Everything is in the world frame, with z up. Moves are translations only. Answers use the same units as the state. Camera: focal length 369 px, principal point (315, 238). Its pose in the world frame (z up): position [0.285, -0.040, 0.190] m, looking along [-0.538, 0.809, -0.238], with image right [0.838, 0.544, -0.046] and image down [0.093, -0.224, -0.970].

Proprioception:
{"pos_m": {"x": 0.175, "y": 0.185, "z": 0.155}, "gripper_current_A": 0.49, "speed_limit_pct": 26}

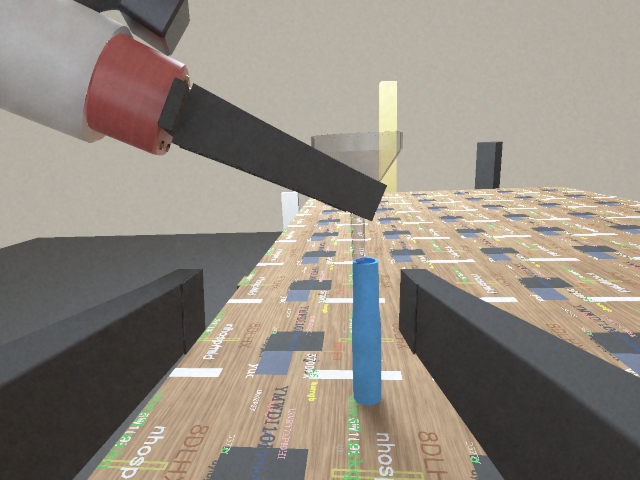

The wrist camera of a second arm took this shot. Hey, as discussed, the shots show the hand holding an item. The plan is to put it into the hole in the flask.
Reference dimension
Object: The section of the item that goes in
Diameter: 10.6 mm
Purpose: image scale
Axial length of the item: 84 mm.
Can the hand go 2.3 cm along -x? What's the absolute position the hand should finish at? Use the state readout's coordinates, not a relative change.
{"x": 0.152, "y": 0.185, "z": 0.155}
